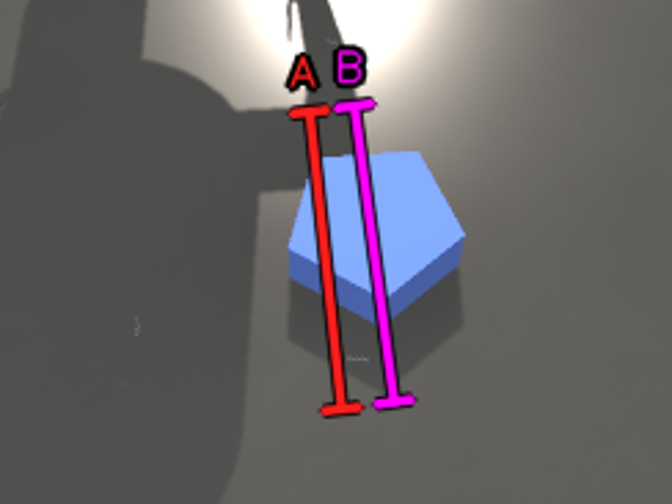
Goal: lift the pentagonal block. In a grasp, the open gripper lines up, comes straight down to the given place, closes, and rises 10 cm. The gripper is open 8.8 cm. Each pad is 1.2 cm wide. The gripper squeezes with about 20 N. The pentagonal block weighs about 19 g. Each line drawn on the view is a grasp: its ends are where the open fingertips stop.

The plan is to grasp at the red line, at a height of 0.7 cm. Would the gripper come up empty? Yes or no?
No
